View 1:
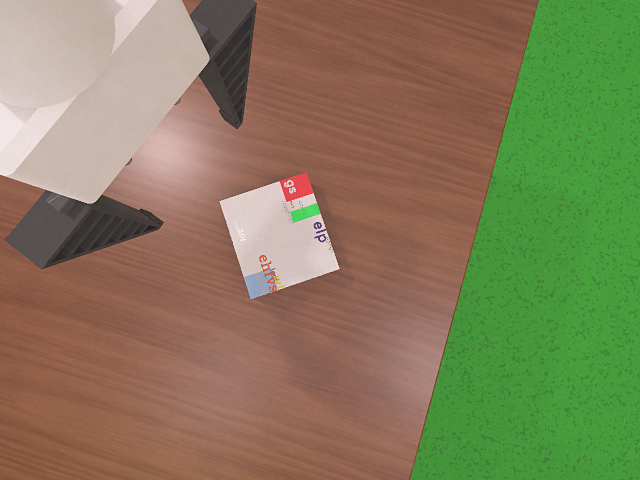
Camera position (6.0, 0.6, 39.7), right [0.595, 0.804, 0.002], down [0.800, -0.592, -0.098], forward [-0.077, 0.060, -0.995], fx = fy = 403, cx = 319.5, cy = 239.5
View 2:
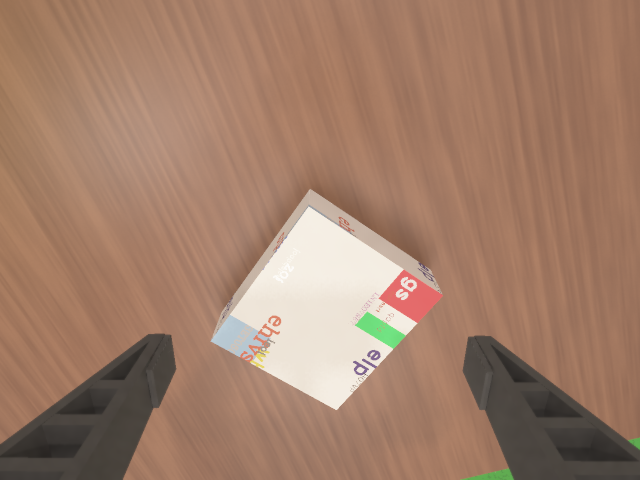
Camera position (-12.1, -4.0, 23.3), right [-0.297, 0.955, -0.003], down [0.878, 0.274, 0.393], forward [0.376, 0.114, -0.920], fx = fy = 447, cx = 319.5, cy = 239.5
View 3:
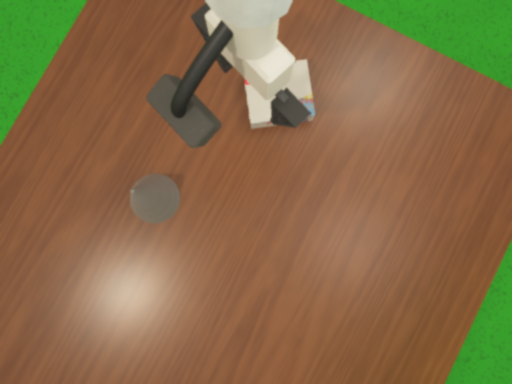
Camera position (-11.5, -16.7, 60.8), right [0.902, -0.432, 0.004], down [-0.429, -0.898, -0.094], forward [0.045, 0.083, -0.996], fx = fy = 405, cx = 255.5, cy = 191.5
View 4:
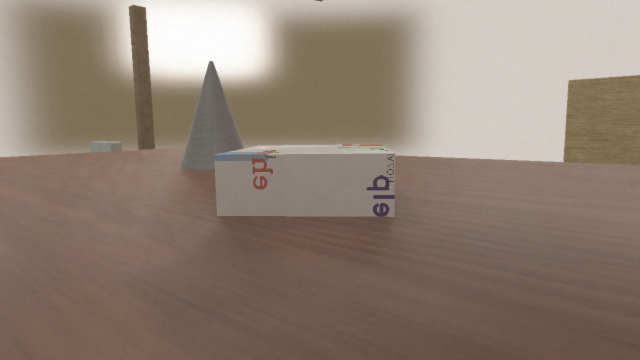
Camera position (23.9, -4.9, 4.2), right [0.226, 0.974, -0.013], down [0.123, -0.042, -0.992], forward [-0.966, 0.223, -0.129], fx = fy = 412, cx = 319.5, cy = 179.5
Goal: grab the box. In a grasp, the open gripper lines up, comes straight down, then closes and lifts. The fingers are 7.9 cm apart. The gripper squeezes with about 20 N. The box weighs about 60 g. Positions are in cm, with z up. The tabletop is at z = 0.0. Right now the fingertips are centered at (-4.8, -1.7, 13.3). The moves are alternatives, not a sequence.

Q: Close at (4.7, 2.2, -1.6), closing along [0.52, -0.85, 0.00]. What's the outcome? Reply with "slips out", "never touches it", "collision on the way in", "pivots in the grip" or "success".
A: collision on the way in

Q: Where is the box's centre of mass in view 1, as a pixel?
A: (280, 236)

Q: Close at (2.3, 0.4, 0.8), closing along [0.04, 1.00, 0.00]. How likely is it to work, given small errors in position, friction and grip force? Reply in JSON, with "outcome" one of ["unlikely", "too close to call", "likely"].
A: {"outcome": "unlikely"}

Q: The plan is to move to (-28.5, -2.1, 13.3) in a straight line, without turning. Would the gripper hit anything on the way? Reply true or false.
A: false

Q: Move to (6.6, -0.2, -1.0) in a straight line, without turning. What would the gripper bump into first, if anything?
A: The box
